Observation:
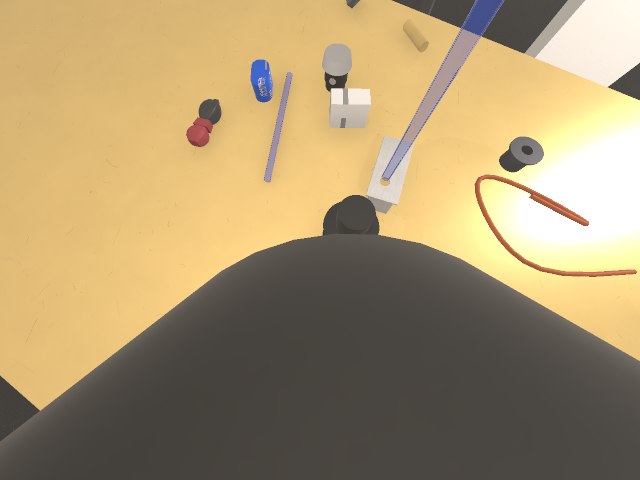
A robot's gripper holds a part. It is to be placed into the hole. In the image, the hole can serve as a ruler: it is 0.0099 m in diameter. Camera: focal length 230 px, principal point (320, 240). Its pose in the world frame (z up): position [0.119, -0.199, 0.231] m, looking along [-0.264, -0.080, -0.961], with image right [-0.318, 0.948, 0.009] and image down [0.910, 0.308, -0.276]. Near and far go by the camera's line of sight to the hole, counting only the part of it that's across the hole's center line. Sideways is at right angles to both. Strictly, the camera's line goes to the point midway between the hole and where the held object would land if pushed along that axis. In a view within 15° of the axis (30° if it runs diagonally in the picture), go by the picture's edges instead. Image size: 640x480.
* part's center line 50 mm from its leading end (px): (404, 145)
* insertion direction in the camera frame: [-0.01, 0.28, 0.96]
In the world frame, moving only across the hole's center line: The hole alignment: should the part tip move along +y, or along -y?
+y
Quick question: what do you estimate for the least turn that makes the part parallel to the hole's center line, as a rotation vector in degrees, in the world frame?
[0, -9, 0]
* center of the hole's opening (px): (385, 181)
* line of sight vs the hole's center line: 34°
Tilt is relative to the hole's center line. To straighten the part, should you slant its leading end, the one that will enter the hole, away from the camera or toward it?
toward
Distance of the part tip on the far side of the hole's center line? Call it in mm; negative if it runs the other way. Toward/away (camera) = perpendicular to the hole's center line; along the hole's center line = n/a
-12.1
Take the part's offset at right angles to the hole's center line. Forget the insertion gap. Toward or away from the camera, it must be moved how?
Away from the camera
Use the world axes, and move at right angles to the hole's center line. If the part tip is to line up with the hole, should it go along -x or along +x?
-x
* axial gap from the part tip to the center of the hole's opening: 24.7 mm
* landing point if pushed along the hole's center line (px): (378, 190)
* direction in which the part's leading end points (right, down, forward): [0.04, 0.14, 0.99]
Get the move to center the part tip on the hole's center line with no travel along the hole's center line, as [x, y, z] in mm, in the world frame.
[-11.7, 3.4, 0.0]
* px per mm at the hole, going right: 1.0
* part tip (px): (385, 177)
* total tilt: 9°
